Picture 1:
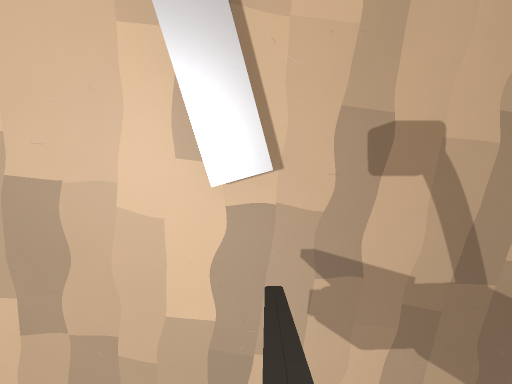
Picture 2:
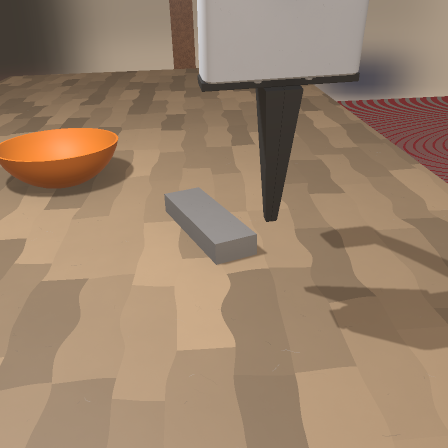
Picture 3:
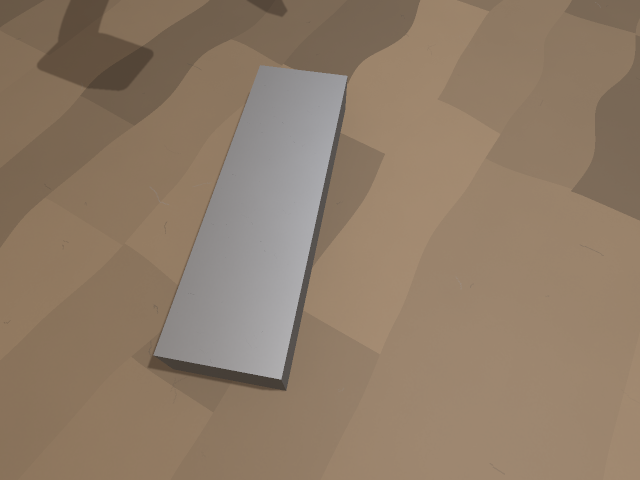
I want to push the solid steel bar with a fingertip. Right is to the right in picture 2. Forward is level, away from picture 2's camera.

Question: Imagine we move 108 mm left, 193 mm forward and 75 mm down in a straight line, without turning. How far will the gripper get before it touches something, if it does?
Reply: About 129 mm
